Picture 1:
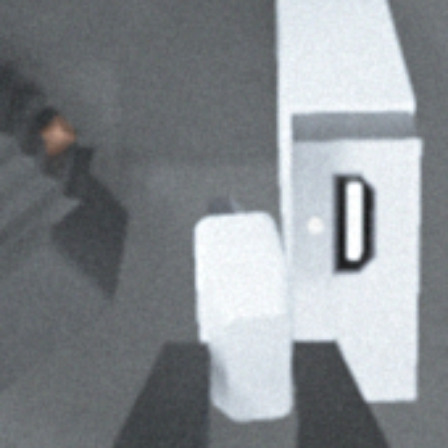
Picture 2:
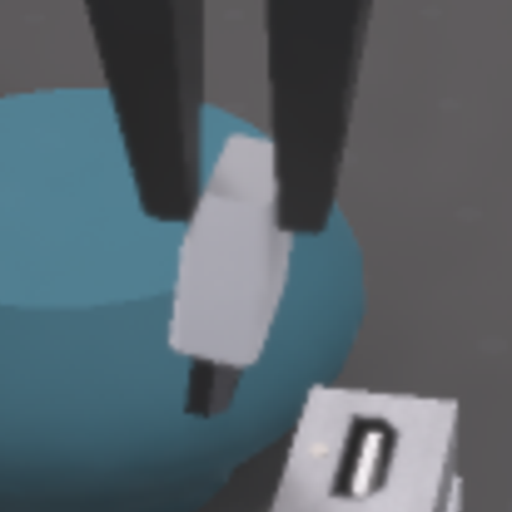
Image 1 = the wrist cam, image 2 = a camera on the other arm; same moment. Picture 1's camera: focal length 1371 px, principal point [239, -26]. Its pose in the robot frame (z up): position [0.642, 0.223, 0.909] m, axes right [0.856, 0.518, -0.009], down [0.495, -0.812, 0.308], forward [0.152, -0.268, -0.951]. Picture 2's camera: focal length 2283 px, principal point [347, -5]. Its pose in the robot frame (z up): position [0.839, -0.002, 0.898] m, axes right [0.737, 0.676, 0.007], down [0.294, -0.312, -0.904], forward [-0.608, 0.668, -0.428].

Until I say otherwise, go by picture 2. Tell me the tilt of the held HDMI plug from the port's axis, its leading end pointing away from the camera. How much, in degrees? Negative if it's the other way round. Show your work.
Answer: Leading end at [217, 381]
20 mm back along its center line: [239, 234]
If it were straight, that would be at [214, 229]
The difference has a component of 2.8 px towards the camera
At about 4.79 px/mm, that's 2.8 / 4.79 = 0.6 mm
Its rear end leans asin(0.6 / 20) = 2° that way, so its leading end points away from the camera
So: 2
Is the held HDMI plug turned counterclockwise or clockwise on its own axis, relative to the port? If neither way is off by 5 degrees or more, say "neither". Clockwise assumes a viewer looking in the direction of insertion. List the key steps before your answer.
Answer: Across its leading end, its midline runs from [198, 377] to [237, 386]
Matched to the port, that would run from [198, 377] to [237, 386]
So it's rolled about 0°
So: neither
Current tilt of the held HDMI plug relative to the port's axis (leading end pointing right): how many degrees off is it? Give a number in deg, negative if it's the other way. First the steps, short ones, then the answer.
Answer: Leading end at [217, 381]
20 mm back along its center line: [239, 234]
If it were straight, that would be at [214, 229]
The difference has a component of 25.4 px right
At about 9.25 px/mm, that's 25.4 / 9.25 = 2.7 mm
Its rear end leans asin(2.7 / 20) = 8° that way, so its leading end points left
So: -8
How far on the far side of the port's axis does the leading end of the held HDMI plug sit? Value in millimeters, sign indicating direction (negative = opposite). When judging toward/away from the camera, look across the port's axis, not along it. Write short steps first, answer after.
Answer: Picture 2: leading end at [217, 381], port at [366, 457]
Picture 1: leading end at [227, 243], port at [354, 224]
Let g be the gap along the axis, d the offset away from picture 2's camera, and s the offset to the right in picture 2
s ≈ -16.5 mm
In picture 2 it looks 8.1 mm out along the axis: 0.8 g + 0.6 d + 0.02 s = 8.1
In picture 1 it looks 0.3 mm out along the axis: 0.48 g - 0.88 d - 0.06 s = 0.3
Solving: g = 7.1 mm, d = 4.6 mm
So: 4.6
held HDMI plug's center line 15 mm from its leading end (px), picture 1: [242, 304]
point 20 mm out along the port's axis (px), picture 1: [366, 303]
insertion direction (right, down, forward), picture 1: [0.01, -0.31, 0.95]
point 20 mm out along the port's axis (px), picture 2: [368, 307]
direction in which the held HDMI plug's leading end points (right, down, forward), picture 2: [-0.14, 0.88, 0.45]
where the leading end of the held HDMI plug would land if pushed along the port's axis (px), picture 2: [219, 433]
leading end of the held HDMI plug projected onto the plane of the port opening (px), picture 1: [228, 217]
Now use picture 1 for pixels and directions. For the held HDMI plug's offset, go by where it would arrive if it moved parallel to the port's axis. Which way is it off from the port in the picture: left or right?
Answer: Left
